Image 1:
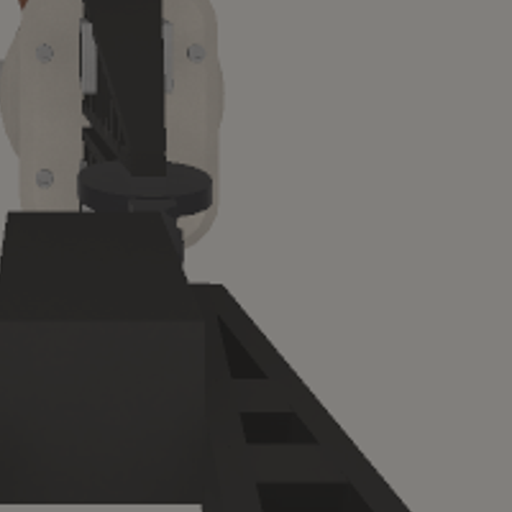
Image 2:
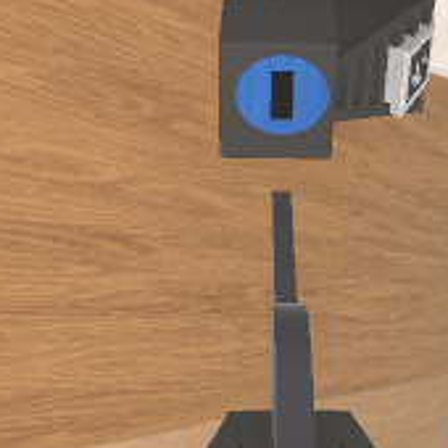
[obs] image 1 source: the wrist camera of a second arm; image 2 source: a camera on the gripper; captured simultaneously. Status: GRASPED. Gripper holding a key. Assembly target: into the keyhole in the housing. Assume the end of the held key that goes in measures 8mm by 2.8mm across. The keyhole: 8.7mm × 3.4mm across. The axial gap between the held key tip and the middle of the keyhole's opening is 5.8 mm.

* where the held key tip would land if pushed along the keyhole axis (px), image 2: [279, 174]
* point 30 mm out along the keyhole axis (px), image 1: [67, 207]
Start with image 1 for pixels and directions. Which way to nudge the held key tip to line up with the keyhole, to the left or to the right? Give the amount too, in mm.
14 mm left
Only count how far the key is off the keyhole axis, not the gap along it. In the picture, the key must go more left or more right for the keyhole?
More left
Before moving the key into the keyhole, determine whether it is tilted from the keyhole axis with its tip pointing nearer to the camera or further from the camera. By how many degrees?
1 deg nearer
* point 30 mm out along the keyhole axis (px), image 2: [284, 234]
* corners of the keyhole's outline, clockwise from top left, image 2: [271, 70], [294, 71], [292, 120], [270, 119]
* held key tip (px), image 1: [174, 264]
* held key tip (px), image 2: [280, 198]
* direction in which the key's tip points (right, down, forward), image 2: [-0.01, -0.47, 0.88]
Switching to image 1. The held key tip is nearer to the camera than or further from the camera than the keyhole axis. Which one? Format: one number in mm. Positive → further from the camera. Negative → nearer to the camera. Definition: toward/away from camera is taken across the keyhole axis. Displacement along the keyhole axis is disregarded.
+3
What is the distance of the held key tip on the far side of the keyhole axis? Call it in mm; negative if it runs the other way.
+3
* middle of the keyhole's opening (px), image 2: [282, 95]
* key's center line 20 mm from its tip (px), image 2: [284, 299]
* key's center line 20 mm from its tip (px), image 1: [156, 218]
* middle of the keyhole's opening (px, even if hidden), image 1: [72, 281]
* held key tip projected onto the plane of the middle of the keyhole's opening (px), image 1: [180, 281]
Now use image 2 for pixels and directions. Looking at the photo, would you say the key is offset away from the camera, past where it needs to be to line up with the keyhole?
Yes
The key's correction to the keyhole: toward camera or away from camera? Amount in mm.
Toward camera, 15 mm.
